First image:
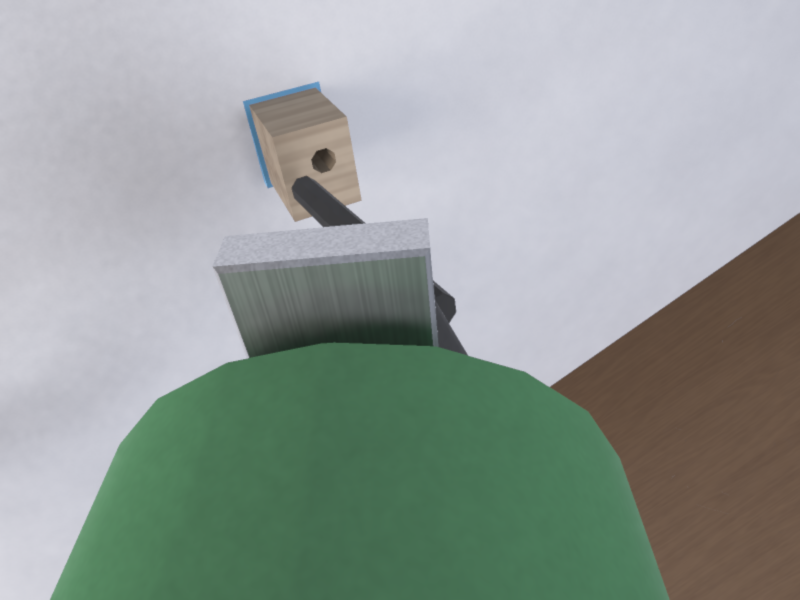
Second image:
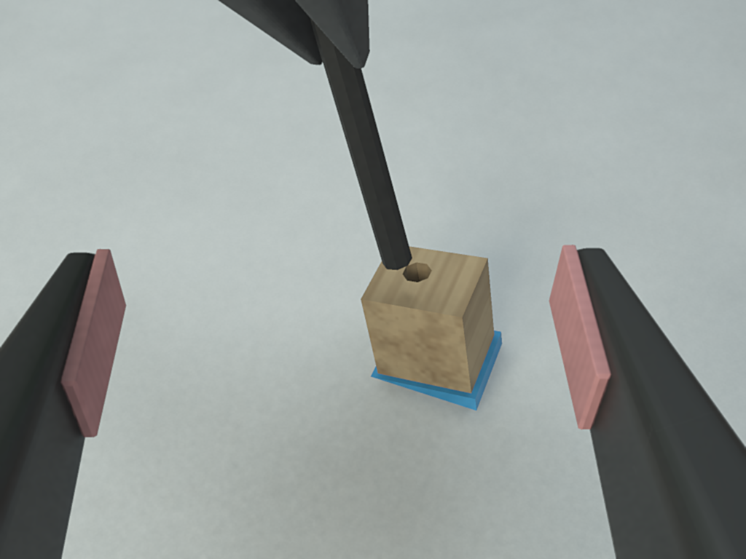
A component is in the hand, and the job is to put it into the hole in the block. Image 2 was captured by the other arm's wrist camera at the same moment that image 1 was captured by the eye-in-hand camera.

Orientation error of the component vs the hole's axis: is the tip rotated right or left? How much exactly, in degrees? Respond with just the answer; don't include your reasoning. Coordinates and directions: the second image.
5° right

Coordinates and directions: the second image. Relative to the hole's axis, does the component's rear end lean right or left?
left
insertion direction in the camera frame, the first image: [-0.41, -0.54, 0.74]
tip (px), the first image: (304,188)
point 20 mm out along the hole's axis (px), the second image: (408,222)
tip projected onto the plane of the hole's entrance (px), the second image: (404,298)
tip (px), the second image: (397,261)
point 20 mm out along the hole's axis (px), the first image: (343,184)

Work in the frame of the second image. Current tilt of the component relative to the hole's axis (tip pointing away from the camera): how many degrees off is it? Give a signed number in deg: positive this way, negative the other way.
-6

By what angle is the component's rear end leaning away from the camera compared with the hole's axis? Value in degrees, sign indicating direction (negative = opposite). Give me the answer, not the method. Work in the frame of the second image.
6
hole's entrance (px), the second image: (417,272)
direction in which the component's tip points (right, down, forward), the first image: [-0.44, -0.43, 0.79]
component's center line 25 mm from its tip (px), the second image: (377,189)

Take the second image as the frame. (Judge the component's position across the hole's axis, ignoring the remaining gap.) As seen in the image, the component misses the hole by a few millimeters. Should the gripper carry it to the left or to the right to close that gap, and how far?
To the right, 5.2 mm

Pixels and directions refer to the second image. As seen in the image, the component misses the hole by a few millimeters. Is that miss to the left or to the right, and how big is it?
To the left, 5.2 mm
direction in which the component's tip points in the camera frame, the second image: [0.24, 0.77, 0.60]

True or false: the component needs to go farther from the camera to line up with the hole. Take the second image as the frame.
True
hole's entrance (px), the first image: (323,160)
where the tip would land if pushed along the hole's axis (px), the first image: (291,170)
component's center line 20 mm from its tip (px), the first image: (325,208)

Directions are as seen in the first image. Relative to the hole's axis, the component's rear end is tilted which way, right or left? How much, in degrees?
2° right

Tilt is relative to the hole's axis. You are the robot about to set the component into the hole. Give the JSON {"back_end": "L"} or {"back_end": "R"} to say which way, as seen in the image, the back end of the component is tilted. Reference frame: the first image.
{"back_end": "R"}
